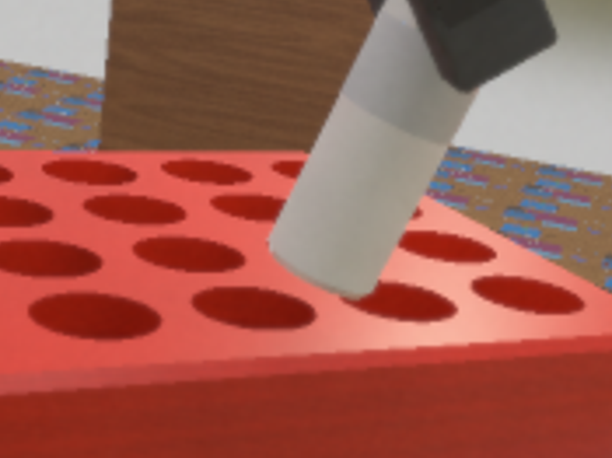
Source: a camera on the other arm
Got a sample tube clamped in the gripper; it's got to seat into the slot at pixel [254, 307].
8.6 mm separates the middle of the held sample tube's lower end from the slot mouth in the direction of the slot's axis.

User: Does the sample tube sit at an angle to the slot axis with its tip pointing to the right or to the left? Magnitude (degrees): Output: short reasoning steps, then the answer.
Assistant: Tip at [316, 271]
20 mm back along its center line: [397, 113]
If it were straight, that would be at [341, 97]
The difference has a component of 58.0 px to the right
At about 9.23 px/mm, that's 58.0 / 9.23 = 6.3 mm
Its back end leans asin(6.3 / 20) = 18° that way, so its tip points to the left
Final answer: 18 degrees left
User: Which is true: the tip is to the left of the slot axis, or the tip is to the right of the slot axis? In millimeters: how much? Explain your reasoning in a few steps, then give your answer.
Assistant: Tip at [316, 271], slot at [254, 307]
Gap along the axis ≈ 8.6 mm
Pushed straight in, it lands at [306, 341]
Its miss has a component of 56.6 px to the right
Scale that way ≈ 8.44 px/mm
Offset = 56.6 / 8.44 = 6.7 mm
Final answer: 6.7 mm right
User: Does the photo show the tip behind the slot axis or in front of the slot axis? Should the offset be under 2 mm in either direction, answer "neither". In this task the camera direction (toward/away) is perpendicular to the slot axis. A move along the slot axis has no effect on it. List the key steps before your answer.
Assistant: Tip at [316, 271], slot at [254, 307]
Gap along the axis ≈ 8.6 mm
Pushed straight in, it lands at [306, 341]
Its miss has a component of 26.7 px toward the viewer
Scale that way ≈ 2.9 px/mm
Offset = 26.7 / 2.9 = 9.2 mm
Final answer: in front
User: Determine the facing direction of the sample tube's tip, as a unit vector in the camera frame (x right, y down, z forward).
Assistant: [-0.42, 0.85, 0.31]
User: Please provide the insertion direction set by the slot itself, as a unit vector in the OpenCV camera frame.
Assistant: [-0.11, 0.94, 0.33]
